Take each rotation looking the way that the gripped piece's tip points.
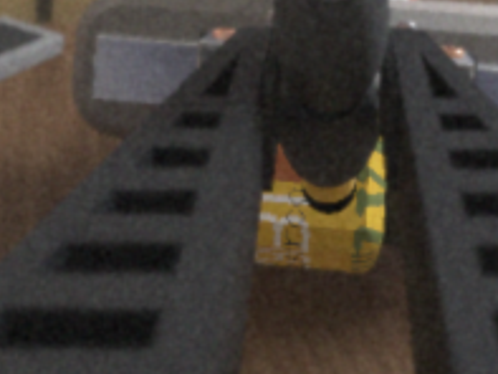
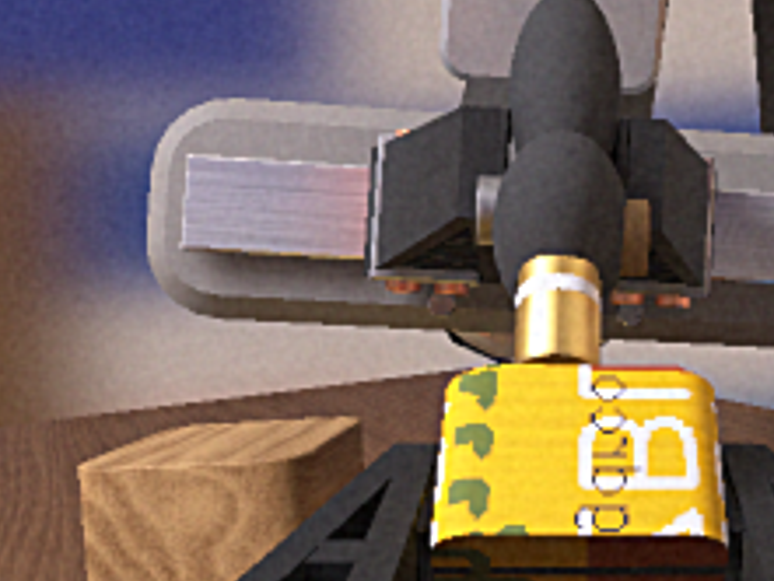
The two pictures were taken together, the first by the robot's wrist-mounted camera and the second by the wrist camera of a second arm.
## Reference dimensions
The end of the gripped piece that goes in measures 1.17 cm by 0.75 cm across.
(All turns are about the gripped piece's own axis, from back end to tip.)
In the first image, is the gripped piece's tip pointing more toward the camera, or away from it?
away
